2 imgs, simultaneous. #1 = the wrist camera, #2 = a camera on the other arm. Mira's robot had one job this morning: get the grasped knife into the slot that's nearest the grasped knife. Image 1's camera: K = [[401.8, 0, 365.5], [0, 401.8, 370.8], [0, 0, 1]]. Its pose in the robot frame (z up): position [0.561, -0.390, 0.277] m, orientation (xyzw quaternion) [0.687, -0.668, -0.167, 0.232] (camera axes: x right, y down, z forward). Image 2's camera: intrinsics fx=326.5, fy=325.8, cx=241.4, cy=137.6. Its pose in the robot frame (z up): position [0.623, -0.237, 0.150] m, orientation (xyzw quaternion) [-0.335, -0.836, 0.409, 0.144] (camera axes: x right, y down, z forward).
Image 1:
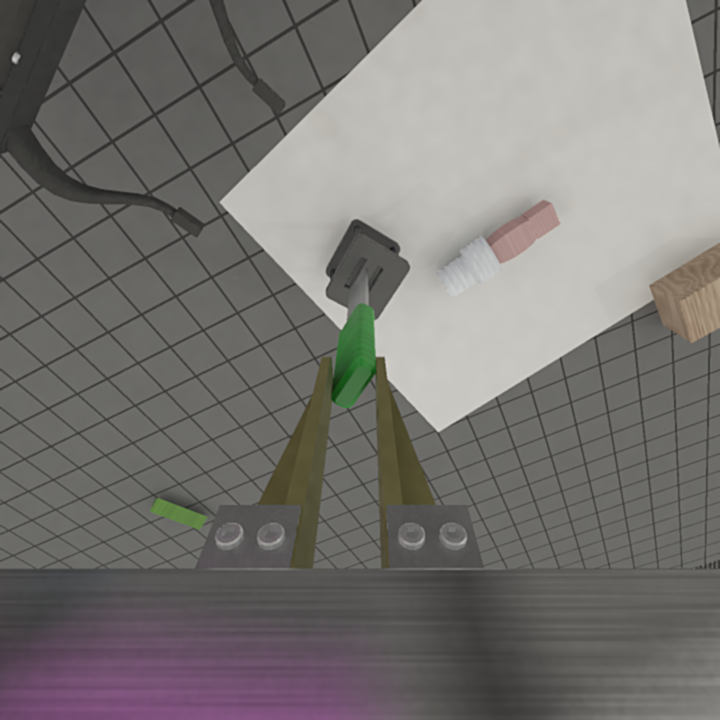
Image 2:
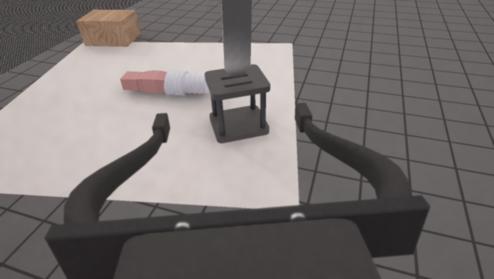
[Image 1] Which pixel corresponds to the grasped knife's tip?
(358, 277)

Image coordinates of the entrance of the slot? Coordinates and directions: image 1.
(355, 273)

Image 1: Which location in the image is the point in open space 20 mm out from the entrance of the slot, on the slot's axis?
(357, 284)

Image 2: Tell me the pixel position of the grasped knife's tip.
(237, 76)

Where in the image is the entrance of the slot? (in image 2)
(238, 83)

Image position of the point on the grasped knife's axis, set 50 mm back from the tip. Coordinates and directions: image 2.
(236, 13)

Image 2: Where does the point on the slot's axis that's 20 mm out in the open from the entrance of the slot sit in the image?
(237, 60)

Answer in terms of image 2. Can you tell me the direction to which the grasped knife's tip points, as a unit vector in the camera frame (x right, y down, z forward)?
[0.00, 0.73, 0.69]

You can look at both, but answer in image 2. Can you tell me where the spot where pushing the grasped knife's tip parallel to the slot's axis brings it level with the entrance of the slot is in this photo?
(238, 82)

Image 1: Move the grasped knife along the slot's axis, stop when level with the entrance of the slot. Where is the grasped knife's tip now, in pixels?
(358, 274)

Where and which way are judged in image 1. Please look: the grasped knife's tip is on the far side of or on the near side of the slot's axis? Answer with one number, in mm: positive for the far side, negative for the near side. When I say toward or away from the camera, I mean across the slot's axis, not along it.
1

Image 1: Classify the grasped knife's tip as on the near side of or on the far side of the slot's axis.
Far side

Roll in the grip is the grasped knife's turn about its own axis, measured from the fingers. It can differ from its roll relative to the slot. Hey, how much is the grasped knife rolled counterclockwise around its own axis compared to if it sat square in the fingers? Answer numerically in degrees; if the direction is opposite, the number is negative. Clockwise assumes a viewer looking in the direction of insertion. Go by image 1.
-31

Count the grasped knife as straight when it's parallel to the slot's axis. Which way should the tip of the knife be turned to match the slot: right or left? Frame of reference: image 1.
Left

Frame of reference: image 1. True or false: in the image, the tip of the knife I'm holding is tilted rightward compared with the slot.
True

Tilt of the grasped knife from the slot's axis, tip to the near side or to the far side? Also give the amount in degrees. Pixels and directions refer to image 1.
Far side, 3°

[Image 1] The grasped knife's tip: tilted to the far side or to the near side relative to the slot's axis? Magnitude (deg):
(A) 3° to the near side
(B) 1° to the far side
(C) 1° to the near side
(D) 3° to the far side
D

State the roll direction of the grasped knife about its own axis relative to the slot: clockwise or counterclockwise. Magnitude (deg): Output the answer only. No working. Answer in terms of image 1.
0°

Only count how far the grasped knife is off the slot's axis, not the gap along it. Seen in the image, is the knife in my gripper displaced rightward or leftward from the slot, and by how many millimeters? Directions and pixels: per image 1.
Rightward, 1 mm

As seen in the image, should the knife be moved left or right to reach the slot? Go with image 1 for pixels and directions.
Left

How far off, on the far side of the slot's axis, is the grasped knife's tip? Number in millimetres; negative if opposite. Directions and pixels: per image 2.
2

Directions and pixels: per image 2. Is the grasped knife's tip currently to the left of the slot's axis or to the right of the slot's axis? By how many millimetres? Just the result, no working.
0 mm

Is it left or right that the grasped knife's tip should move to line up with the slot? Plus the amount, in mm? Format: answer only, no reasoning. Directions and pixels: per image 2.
0 mm
